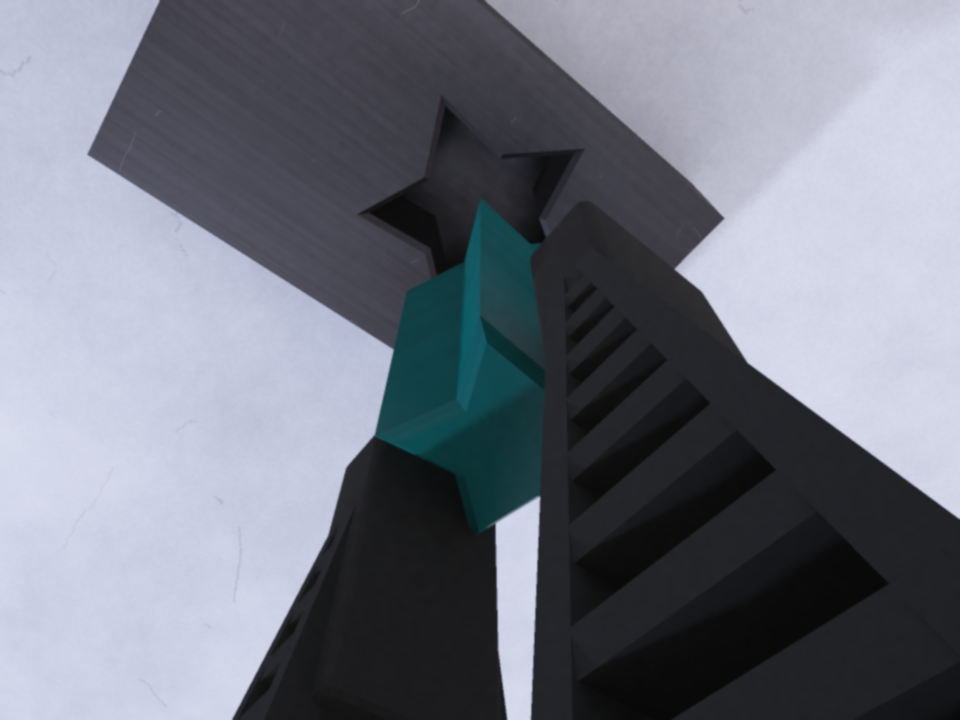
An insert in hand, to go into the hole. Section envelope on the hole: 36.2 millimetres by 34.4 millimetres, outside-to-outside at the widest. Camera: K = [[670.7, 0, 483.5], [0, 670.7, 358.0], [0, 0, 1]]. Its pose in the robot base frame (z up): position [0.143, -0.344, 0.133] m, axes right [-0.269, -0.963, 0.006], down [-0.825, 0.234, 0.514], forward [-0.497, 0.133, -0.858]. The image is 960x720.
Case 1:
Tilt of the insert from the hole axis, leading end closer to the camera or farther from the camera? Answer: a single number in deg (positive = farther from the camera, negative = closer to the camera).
-0.3
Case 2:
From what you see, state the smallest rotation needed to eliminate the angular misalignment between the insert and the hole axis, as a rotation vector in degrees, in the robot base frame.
[0, 0, 0]
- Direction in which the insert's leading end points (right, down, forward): [0.00, -0.52, 0.85]
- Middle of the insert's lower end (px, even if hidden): (509, 290)
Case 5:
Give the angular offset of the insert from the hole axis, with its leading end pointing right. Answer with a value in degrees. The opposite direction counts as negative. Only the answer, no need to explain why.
0.3
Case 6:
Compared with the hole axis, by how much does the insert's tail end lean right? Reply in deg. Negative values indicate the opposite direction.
-0.3
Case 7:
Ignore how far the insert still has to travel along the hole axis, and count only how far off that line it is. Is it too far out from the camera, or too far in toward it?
Too far out from the camera, 5.2 mm.
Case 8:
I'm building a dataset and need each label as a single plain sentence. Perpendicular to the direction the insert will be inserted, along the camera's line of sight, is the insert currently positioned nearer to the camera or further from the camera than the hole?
It is positioned further from the camera.
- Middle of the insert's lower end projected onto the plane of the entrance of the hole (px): (505, 245)
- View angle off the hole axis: 19.1°
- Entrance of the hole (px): (478, 218)
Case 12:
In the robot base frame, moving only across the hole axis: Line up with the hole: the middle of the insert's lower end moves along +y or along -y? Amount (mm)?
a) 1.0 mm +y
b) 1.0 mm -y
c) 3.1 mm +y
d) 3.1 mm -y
c
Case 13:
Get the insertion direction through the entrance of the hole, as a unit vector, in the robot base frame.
[0.00, 0.00, -1.00]
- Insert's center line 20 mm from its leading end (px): (514, 358)
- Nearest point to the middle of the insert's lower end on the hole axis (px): (478, 260)
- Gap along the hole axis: 18.6 mm
